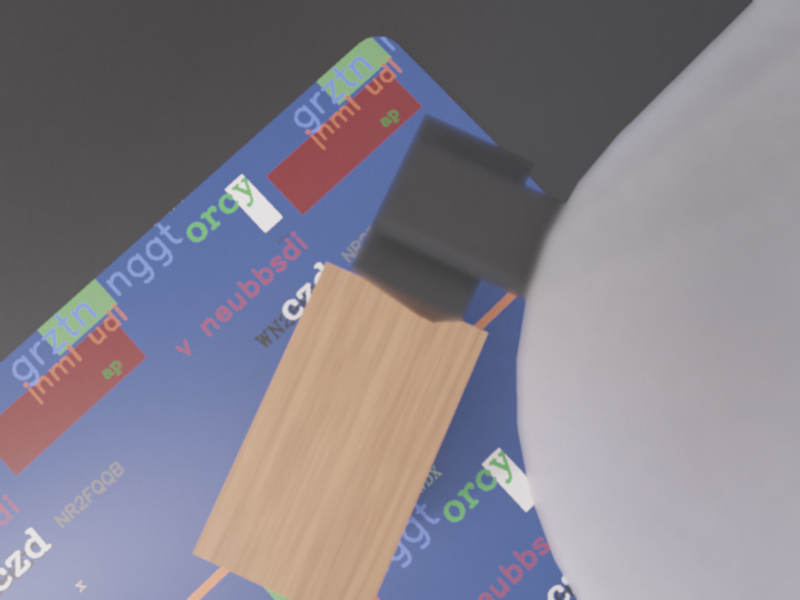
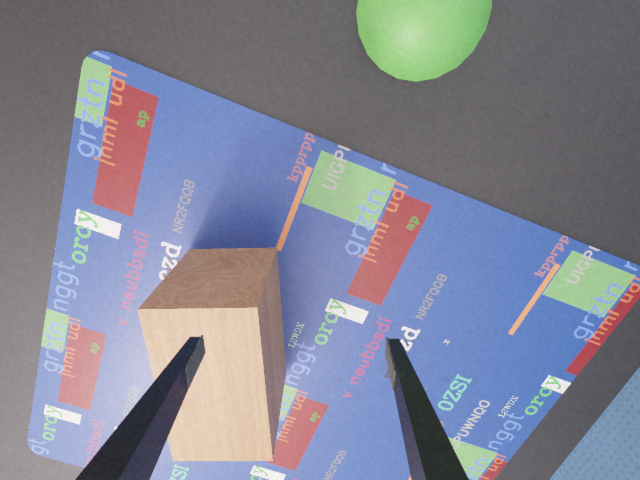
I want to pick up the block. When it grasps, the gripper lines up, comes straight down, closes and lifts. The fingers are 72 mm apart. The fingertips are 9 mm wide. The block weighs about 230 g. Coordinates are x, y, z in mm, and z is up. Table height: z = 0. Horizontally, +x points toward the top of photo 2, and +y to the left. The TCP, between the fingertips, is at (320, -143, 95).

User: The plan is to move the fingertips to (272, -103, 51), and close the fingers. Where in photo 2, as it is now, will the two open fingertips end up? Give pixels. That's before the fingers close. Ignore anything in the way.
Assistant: (166, 366) and (296, 367)

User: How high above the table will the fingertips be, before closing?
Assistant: 51 mm

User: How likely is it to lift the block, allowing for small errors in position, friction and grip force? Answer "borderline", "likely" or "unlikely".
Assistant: likely
